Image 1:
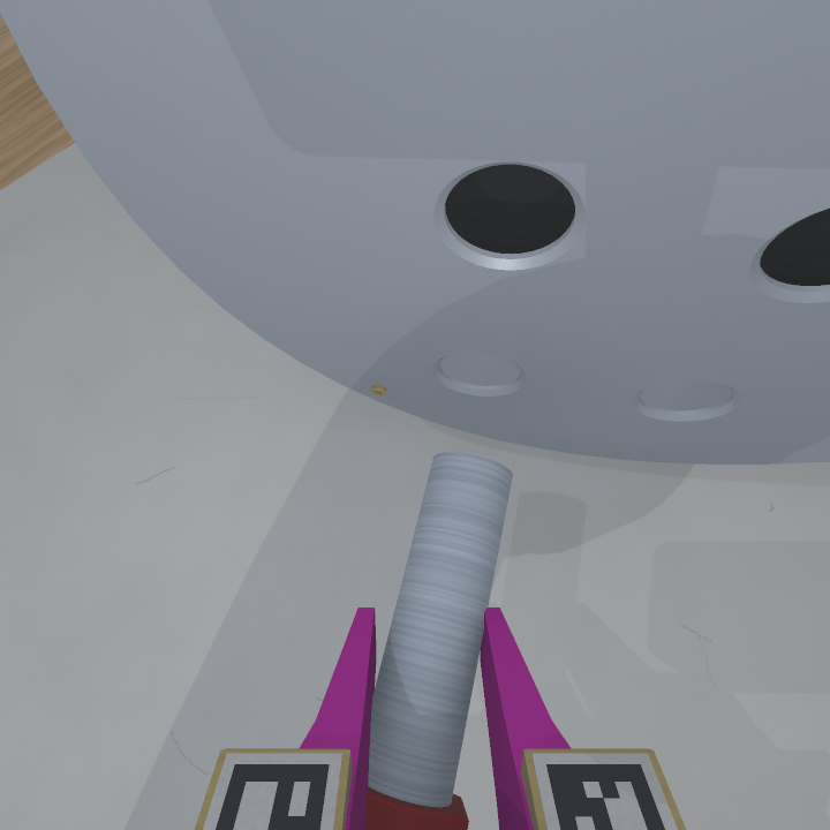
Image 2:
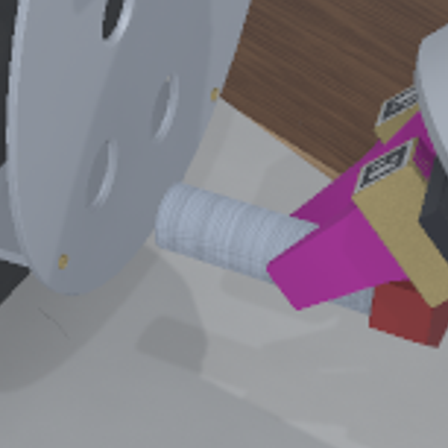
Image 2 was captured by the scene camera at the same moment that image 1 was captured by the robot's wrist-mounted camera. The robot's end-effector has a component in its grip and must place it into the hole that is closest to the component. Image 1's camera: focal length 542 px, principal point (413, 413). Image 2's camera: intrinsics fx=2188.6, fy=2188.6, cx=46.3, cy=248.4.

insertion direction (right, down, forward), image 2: [-0.91, -0.27, 0.32]
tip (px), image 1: (472, 468)

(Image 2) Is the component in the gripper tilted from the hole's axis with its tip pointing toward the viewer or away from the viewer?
away
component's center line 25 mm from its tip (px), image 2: (255, 241)

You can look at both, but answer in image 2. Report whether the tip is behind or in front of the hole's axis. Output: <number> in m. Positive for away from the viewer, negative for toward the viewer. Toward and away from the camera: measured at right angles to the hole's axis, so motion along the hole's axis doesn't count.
0.0046

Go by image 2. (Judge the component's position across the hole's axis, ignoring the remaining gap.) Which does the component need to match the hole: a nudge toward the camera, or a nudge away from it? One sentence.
It needs a nudge toward the camera.
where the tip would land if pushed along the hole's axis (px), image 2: (102, 195)

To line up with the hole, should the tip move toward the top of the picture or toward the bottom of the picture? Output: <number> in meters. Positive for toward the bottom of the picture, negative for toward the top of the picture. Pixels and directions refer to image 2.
-0.0052

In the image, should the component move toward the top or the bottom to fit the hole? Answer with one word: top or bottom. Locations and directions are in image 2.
top
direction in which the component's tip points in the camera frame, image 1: [0.25, -0.89, 0.39]
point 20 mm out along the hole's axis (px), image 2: (171, 195)
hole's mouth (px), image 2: (102, 175)
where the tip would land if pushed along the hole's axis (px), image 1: (481, 389)
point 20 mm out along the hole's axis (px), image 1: (468, 459)
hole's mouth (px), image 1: (478, 376)
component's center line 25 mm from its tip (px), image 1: (447, 579)
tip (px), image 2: (170, 214)

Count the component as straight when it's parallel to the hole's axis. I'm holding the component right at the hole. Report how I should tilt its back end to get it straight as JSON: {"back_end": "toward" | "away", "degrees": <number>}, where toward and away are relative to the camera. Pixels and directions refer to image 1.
{"back_end": "away", "degrees": 2}

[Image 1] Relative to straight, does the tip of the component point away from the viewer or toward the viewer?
away
